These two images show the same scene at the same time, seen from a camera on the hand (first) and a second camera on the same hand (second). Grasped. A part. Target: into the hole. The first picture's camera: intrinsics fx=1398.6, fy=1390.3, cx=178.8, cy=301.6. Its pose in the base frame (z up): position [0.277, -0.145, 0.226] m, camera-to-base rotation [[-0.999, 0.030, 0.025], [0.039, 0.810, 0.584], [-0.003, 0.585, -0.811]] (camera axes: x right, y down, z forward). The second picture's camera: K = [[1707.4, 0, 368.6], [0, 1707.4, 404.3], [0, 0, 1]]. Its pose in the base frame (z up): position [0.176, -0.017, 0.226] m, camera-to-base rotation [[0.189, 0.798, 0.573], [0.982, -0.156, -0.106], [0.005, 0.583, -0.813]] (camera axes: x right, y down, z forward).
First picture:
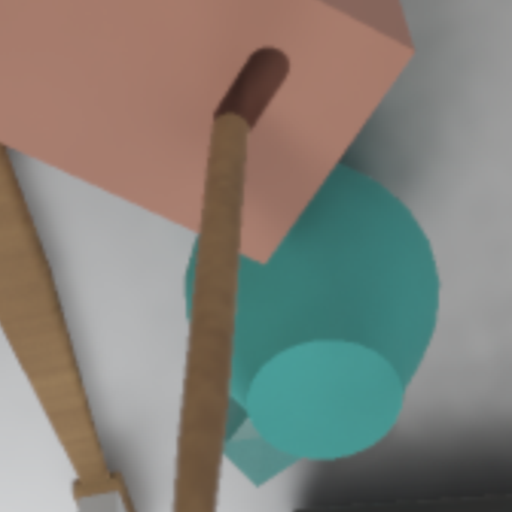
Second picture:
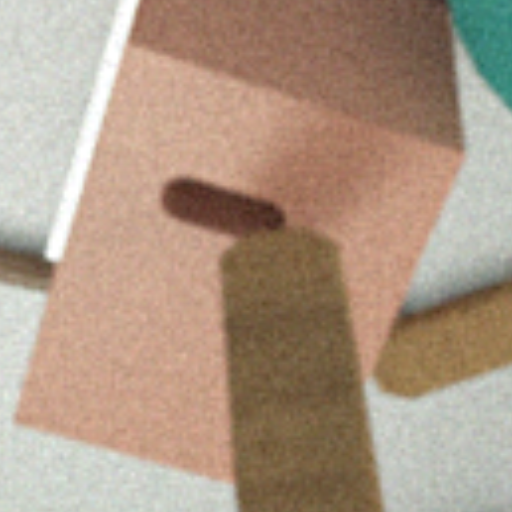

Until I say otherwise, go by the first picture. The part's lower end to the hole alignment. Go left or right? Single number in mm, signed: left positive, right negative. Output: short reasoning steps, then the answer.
Leading end at (227, 140), hole at (250, 93)
Gap along the axis ≈ 2.8 mm
Pushed straight in, it lands at (227, 130)
Its miss has a component of 26.3 px left
Scale that way ≈ 6.98 px/mm
Offset = 26.3 / 6.98 = 3.8 mm
Final answer: -3.8

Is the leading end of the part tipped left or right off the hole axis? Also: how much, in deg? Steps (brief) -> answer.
Leading end at (227, 140)
50 mm back along its center line: (205, 383)
If it were straight, that would be at (238, 354)
The difference has a component of 35.4 px left
At about 8.68 px/mm, that's 35.4 / 8.68 = 4.1 mm
Its tail end leans asin(4.1 / 50) = 5° that way, so its leading end points right
Final answer: right, 5°

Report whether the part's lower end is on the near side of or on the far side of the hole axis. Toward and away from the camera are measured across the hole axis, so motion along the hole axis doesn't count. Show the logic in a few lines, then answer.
The first picture: leading end at (227, 140), hole at (250, 93)
The second picture: leading end at (278, 240), hole at (223, 211)
Let g be the gap along the axis, d the offset away from the first picture's camera, and s the offset to the right in the first picture
s ≈ -3.8 mm
In the first picture it looks 6.4 mm out along the axis: 0.46 g + 0.89 d + 0.02 s = 6.4
In the second picture it looks 2.5 mm out along the axis: 0.49 g - 0.34 d - 0.8 s = 2.5
Solving: g = 2.9 mm, d = 5.8 mm
Final answer: far side

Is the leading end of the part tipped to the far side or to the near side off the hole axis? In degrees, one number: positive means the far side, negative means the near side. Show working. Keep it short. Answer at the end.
Leading end at (227, 140)
50 mm back along its center line: (205, 383)
If it were straight, that would be at (238, 354)
The difference has a component of 29.0 px to the far side
At about 6.76 px/mm, that's 29.0 / 6.76 = 4.3 mm
Its tail end leans asin(4.3 / 50) = 5° that way, so its leading end points to the near side
Final answer: -5

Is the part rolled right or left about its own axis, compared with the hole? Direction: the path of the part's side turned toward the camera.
left

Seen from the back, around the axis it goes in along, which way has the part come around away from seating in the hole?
Counterclockwise
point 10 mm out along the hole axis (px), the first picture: (253, 127)
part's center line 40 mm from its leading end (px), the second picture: (304, 459)
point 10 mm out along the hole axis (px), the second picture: (218, 254)
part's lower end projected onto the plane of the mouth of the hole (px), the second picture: (278, 228)

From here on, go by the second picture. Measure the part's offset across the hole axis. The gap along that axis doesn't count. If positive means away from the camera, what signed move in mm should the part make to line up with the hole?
-1.4 mm

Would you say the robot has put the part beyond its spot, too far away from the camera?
Yes
